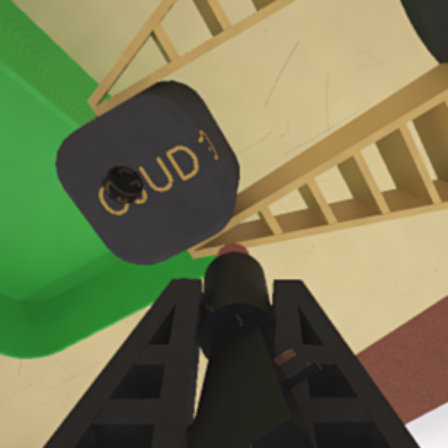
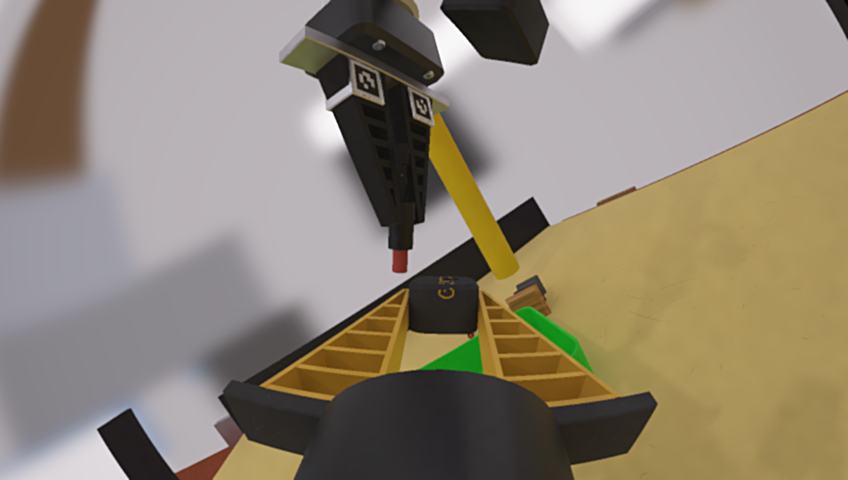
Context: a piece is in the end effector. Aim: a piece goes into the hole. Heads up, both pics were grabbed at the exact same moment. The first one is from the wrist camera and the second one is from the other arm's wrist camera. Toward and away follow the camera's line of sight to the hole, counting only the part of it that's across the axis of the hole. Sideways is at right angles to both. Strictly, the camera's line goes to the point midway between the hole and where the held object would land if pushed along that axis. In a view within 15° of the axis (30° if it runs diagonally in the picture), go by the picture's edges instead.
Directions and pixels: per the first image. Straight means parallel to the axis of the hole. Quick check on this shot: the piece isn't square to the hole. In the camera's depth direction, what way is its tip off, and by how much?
Away from the camera, 7°
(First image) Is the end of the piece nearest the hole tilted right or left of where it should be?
left
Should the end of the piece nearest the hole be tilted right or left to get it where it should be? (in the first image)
right
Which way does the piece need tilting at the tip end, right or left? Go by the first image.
Right
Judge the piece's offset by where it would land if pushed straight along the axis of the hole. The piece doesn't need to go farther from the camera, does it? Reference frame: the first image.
No, it doesn't.
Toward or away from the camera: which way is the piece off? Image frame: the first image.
Away from the camera
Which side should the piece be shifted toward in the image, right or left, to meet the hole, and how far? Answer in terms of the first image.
Left, 23.1 mm
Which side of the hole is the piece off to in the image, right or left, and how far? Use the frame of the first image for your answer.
Right, 23.1 mm
